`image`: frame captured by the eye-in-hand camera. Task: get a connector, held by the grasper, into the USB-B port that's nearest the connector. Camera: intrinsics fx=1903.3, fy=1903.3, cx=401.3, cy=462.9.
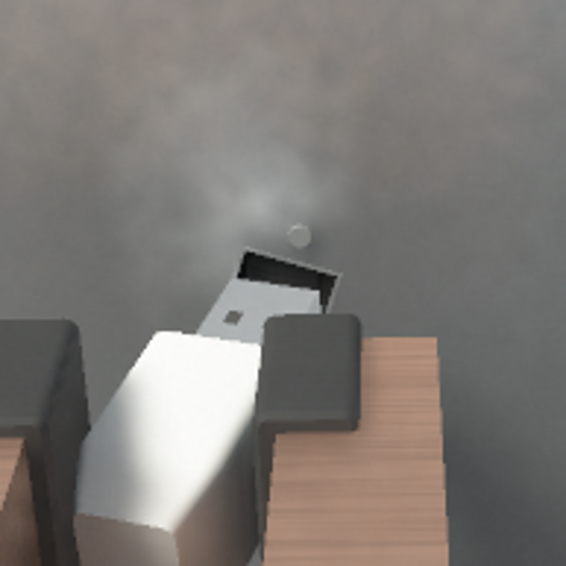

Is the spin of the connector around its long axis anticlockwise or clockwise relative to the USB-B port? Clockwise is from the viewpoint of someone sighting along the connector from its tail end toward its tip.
anticlockwise
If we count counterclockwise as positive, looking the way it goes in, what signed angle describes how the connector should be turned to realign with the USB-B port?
-19°
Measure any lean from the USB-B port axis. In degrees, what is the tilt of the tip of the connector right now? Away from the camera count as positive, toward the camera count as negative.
-13°
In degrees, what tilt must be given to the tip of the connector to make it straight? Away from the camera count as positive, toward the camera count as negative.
+13°
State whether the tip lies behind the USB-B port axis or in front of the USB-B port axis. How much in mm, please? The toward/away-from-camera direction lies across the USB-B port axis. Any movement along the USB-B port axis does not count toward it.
in front, 1 mm
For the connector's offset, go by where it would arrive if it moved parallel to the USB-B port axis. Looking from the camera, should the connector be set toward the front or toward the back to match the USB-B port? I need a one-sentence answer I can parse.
It should be set toward the back.
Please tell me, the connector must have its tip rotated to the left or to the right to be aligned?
To the left.
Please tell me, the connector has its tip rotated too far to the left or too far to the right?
Too far to the right.
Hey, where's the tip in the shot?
(279, 317)
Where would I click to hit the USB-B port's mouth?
(279, 301)
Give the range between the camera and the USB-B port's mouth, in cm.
17.3 cm
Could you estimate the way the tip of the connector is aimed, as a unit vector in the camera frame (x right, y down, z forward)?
[0.30, -0.62, 0.72]
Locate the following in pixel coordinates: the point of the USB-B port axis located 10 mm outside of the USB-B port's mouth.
(273, 350)
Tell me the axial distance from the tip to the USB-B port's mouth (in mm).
6 mm
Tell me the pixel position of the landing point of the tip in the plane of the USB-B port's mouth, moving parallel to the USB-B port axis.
(282, 289)
